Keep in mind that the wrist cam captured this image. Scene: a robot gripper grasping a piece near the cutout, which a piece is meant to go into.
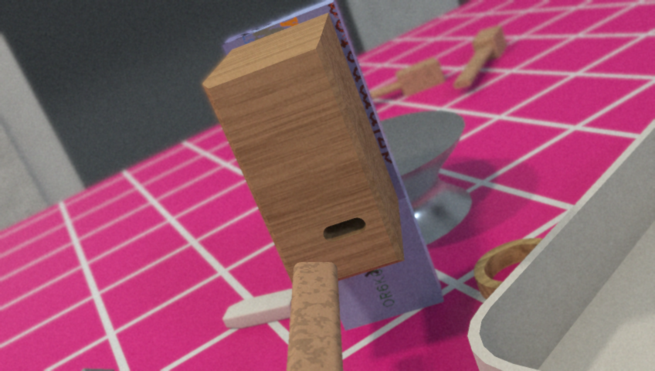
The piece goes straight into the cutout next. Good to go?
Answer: No. Tilt the piece's tail end 4 degrees to the left, pivoting on its tip. Roll it 22 degrees anticlockwise, as seen from its tail end. Move the piece 5.7 mm to the right and 7.2 mm nearer to the camera. Then guide it straight in.
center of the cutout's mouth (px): (344, 229)
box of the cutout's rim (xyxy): [323, 217, 365, 241]
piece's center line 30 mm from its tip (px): (315, 343)
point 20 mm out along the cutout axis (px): (341, 271)
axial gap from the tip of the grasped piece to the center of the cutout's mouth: 7.4 mm
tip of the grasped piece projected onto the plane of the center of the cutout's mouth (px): (317, 254)
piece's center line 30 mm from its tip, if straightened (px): (304, 346)
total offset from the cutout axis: 9.2 mm
